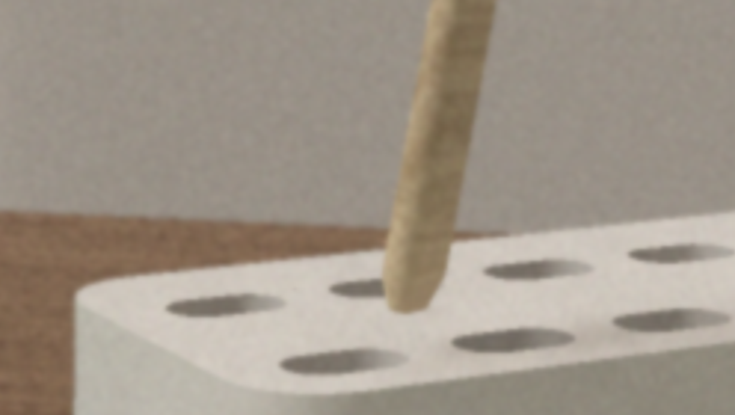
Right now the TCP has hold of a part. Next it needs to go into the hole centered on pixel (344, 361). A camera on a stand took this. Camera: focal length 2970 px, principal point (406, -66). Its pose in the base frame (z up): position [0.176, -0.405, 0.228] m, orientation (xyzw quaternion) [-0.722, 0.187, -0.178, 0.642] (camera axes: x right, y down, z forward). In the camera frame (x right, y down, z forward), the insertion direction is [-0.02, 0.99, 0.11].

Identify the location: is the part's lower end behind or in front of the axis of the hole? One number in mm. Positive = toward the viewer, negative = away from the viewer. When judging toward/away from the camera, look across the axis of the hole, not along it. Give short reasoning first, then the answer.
Lower end at (407, 308), hole at (344, 361)
Gap along the axis ≈ 5.1 mm
Pushed straight in, it lands at (406, 353)
Its miss has a component of 9.2 px away from the viewer
Scale that way ≈ 2.31 px/mm
Offset = 9.2 / 2.31 = 4.0 mm
=> -4.0
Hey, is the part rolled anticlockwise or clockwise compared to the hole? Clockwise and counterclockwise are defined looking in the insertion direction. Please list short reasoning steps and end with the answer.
Across its lower end, its midline runs from (397, 305) to (417, 311)
Matched to the hole, that would run from (401, 305) to (413, 311)
So it's rolled about 32° anticlockwise
=> Anticlockwise
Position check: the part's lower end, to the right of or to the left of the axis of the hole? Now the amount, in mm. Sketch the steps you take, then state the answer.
Lower end at (407, 308), hole at (344, 361)
Gap along the axis ≈ 5.1 mm
Pushed straight in, it lands at (406, 353)
Its miss has a component of 62.2 px to the right
Scale that way ≈ 9.12 px/mm
Offset = 62.2 / 9.12 = 6.8 mm
=> Right, 6.8 mm
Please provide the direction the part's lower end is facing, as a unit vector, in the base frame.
[-0.14, 0.07, -0.99]
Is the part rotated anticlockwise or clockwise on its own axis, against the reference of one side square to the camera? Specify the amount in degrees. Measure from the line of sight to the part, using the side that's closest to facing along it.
Clockwise, 26°
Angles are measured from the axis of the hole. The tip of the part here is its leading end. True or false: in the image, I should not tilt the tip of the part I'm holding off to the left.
True
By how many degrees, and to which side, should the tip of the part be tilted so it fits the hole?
9° to the right
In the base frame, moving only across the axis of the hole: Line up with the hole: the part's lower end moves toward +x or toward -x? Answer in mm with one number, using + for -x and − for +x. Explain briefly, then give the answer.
Move to the right ≈ -6.8 mm, along [0.87, -0.49, 0.00]
Move away from the viewer ≈ -4.0 mm, along [0.49, 0.87, 0.00]
x: -6.8 × 0.87 + -4.0 × 0.49 = -7.9 mm
=> 7.9
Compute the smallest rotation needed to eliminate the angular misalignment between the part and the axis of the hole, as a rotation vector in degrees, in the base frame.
[-4, -8, 0]
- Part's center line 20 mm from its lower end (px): (440, 132)
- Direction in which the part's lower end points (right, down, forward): [-0.18, 0.98, 0.10]
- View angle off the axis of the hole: 75°
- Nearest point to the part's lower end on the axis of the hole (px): (345, 316)
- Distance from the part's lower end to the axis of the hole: 7.9 mm
